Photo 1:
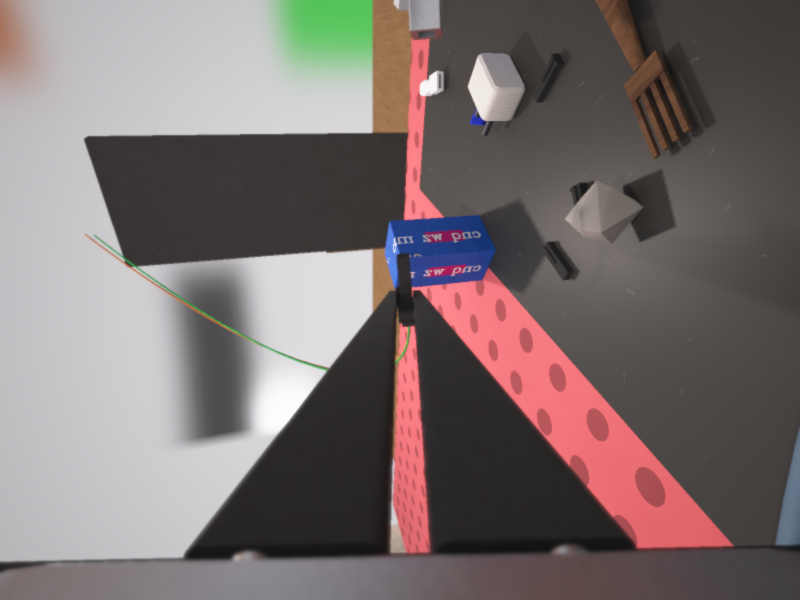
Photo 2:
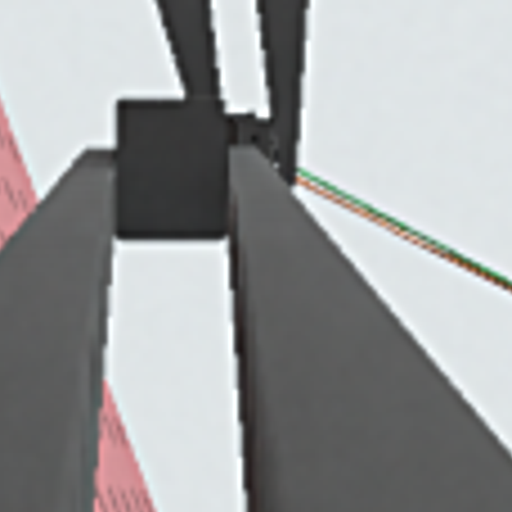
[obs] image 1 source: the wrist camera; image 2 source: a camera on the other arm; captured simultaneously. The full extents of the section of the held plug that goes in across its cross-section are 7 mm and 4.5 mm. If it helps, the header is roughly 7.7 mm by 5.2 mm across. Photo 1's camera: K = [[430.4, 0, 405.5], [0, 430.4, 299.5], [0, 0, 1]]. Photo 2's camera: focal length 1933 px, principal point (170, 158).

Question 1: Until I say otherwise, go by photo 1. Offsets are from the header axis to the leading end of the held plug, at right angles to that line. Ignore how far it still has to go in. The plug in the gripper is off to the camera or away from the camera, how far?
Away from the camera, 1 mm.
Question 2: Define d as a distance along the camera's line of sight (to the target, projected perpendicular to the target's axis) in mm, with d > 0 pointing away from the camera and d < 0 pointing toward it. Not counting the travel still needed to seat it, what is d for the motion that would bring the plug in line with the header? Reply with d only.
-1
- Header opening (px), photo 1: (426, 34)
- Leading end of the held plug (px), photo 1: (402, 255)
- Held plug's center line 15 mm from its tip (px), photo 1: (406, 295)
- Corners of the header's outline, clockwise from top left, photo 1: (416, 32), (434, 30), (435, 36), (419, 38)
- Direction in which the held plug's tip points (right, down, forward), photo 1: [-0.09, -0.94, -0.32]
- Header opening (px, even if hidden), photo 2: (170, 161)
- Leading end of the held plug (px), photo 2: (255, 146)
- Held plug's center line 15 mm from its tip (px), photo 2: (247, 144)
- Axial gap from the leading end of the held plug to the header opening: 68 mm
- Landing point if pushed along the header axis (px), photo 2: (287, 162)
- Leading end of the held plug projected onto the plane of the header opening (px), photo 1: (390, 37)
